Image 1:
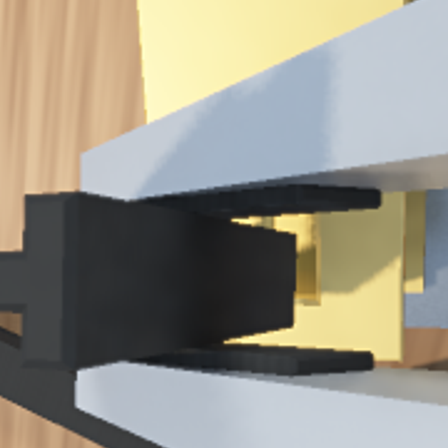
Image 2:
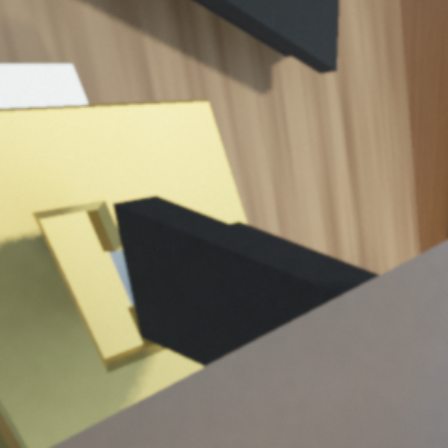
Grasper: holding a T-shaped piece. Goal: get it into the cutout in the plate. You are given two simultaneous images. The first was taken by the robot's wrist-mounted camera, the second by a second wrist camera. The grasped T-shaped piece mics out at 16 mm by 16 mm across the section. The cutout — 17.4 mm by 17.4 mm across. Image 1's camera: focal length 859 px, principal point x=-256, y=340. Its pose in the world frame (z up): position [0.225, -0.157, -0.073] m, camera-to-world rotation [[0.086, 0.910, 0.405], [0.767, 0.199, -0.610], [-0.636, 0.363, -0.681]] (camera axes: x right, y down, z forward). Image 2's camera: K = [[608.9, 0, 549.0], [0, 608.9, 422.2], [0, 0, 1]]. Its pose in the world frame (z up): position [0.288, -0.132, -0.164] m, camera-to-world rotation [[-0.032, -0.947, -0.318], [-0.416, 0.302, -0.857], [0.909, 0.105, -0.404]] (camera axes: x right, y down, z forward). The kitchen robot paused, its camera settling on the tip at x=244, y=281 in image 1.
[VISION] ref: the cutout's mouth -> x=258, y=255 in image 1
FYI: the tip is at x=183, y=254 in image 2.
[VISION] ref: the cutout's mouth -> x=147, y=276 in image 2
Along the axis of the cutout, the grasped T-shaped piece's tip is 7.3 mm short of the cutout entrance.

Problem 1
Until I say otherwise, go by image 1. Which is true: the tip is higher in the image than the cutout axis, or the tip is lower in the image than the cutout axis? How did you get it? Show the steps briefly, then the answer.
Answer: Tip at x=244, y=281, cutout at x=258, y=255
Gap along the axis ≈ 7.3 mm
Pushed straight in, it lands at x=253, y=268
Its miss has a component of 13.7 px toward the bottom of the picture
Scale that way ≈ 5.28 px/mm
Offset = 13.7 / 5.28 = 2.6 mm
Answer: Lower
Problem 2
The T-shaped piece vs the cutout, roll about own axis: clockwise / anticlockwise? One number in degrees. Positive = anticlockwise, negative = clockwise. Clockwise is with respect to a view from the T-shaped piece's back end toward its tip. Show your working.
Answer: Across its tip, its midline runs from x=243, y=320 to x=245, y=241
Matched to the cutout, that would run from x=242, y=320 to x=245, y=241
So it's rolled about 0°
Answer: 0
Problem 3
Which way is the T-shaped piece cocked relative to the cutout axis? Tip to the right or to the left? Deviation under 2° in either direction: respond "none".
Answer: Right
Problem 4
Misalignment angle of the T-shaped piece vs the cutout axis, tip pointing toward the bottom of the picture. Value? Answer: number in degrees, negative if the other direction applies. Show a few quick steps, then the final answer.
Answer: Tip at x=244, y=281
50 mm back along its center line: x=153, y=281
If it were straight, that would be at x=158, y=395
The difference has a component of 100.1 px toward the top of the picture
At about 6.66 px/mm, that's 100.1 / 6.66 = 15.0 mm
Its back end leans asin(15.0 / 50) = 17° that way, so its tip points toward the bottom of the picture
Answer: 17
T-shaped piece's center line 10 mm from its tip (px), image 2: x=246, y=280
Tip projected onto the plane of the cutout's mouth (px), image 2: x=145, y=255
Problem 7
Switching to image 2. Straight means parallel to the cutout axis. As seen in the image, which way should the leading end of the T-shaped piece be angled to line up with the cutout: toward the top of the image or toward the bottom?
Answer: bottom
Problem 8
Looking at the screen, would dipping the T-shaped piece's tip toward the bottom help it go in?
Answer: Yes
